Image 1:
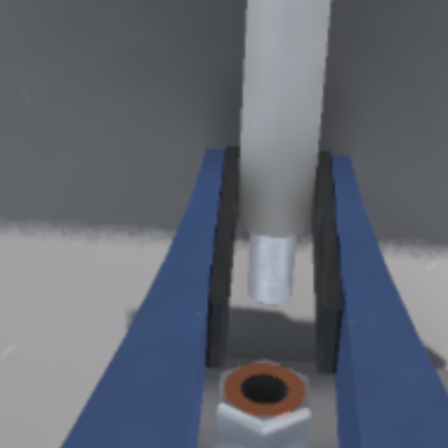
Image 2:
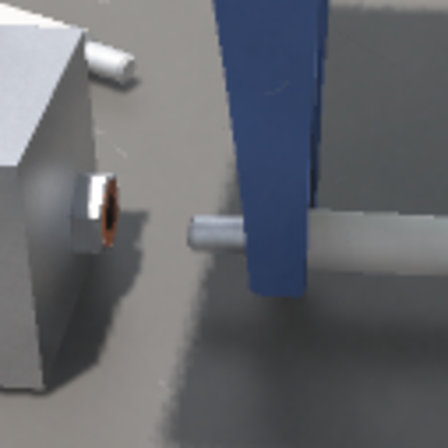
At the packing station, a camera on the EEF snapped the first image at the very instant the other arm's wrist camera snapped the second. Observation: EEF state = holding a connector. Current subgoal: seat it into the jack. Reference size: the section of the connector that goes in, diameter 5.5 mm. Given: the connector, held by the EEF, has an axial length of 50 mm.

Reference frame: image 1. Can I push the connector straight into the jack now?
Not yet. Shift the connector 3 mm toward the camera. Then push it straight in.
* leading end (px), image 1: (269, 296)
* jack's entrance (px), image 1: (264, 389)
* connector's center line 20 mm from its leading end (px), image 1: (279, 149)
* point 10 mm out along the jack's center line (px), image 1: (269, 323)
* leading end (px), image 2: (189, 233)
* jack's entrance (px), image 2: (110, 212)
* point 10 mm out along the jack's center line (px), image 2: (177, 216)
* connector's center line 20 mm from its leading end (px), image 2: (323, 240)
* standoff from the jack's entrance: 12 mm
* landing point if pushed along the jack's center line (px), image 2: (111, 229)
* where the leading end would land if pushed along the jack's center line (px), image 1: (264, 373)
